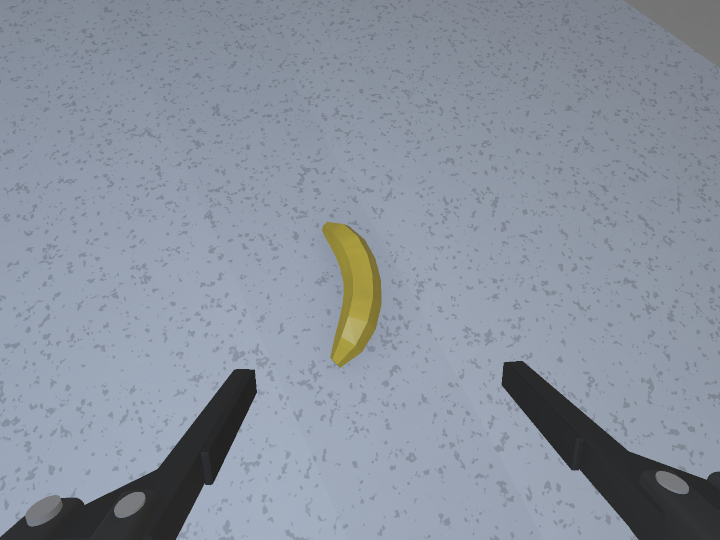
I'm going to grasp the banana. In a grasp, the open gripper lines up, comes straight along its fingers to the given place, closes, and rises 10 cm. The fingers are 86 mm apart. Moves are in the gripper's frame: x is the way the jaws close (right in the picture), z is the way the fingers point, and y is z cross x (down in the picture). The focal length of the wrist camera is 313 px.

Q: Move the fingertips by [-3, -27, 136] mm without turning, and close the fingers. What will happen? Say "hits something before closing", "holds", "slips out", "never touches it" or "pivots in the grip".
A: never touches it

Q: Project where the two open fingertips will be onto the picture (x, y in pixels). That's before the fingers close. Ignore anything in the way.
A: [301, 246] and [415, 244]

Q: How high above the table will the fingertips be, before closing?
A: 36 mm

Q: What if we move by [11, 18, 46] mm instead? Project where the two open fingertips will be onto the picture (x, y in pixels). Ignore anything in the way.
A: [308, 359] and [477, 355]

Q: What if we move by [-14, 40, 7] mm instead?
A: [235, 462] and [451, 454]
